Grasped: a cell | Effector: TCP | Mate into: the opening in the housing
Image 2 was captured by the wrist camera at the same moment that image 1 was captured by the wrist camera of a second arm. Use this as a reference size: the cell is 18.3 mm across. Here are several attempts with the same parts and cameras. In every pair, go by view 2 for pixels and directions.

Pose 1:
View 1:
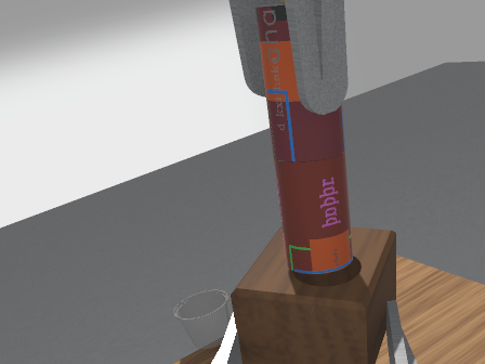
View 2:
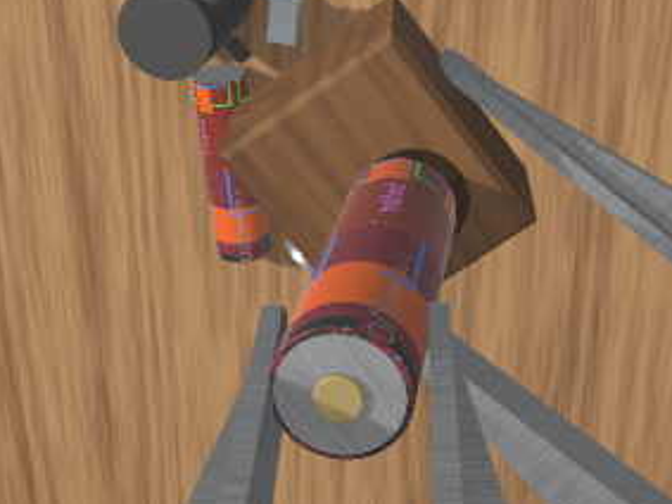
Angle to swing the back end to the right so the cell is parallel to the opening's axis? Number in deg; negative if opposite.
6.2
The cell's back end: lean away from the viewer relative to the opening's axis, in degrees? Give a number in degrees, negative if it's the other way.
-2.8
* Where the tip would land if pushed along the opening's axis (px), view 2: (402, 206)

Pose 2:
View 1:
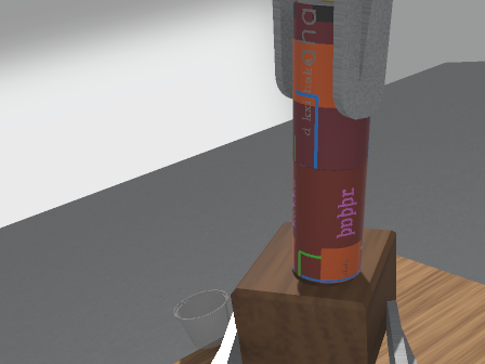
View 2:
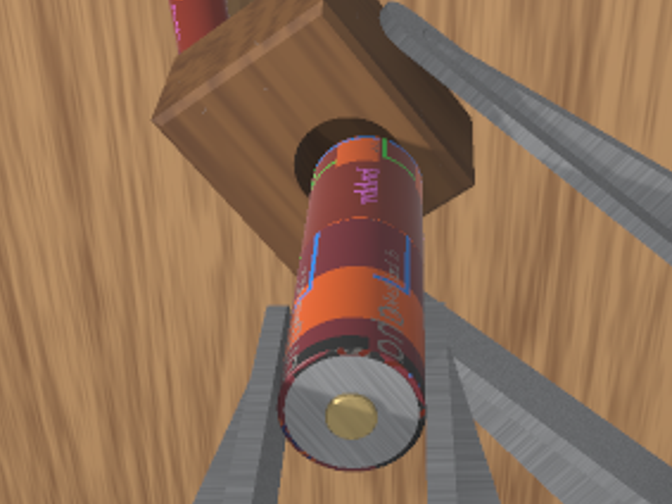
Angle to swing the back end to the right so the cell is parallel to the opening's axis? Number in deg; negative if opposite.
-0.2
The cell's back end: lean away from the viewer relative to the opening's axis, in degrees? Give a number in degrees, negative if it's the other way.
-5.6
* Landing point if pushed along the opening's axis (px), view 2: (368, 178)

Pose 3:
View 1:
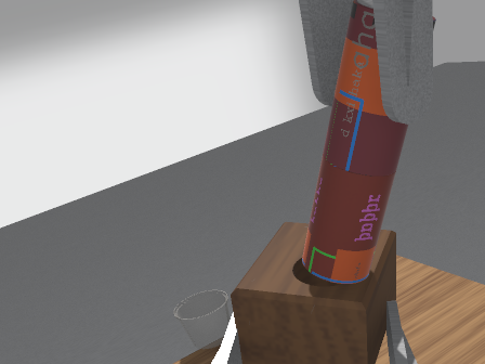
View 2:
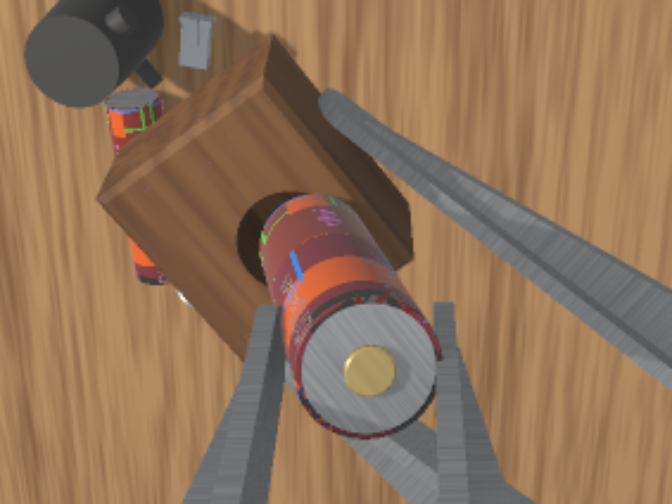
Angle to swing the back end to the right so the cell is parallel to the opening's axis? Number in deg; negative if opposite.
-6.7
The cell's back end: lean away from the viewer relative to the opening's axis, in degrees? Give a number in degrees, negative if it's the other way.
-12.5
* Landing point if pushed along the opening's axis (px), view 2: (314, 241)

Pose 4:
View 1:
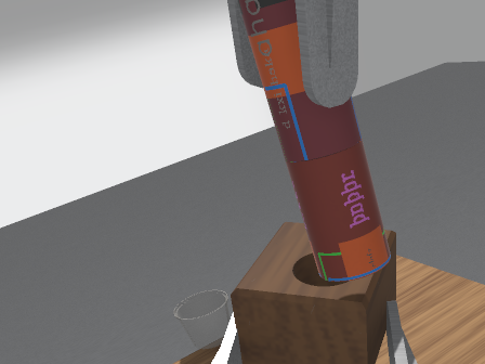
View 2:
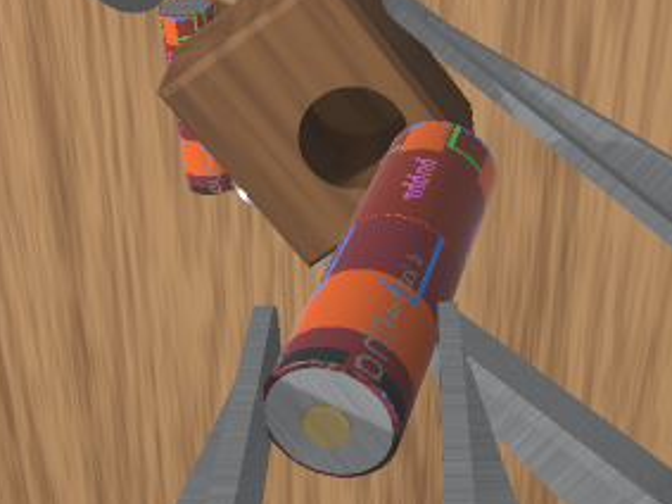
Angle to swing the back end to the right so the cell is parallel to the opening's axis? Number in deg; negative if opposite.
13.3
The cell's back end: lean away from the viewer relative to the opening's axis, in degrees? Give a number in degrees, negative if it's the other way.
5.0
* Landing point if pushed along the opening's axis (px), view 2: (440, 149)
